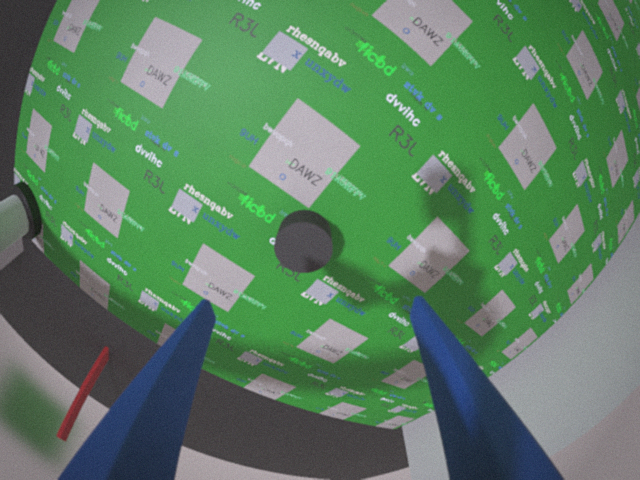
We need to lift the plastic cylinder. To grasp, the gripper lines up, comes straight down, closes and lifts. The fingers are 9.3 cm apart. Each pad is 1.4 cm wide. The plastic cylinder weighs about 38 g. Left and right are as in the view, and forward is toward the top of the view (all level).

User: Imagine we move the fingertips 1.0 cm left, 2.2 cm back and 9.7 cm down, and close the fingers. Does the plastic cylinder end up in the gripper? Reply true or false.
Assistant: true
